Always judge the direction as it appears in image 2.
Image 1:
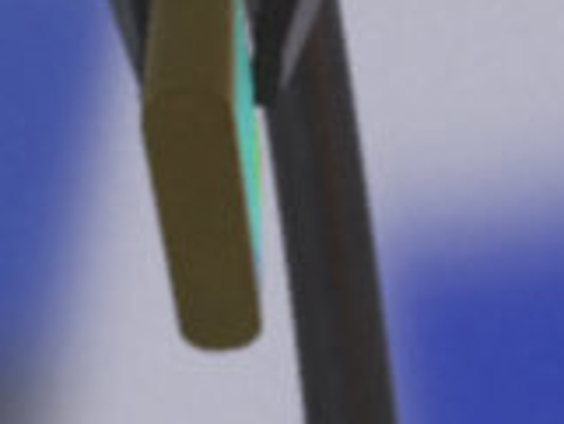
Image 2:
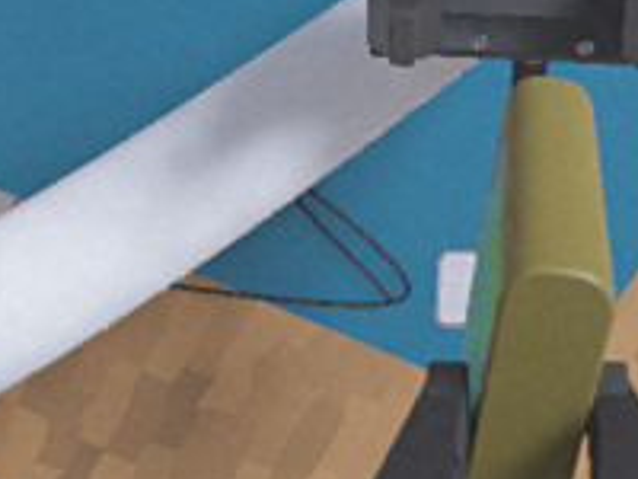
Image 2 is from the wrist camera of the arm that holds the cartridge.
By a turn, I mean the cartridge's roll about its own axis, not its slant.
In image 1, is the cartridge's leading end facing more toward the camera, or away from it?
Toward
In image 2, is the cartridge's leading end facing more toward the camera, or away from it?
Away
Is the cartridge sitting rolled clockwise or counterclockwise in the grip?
Clockwise
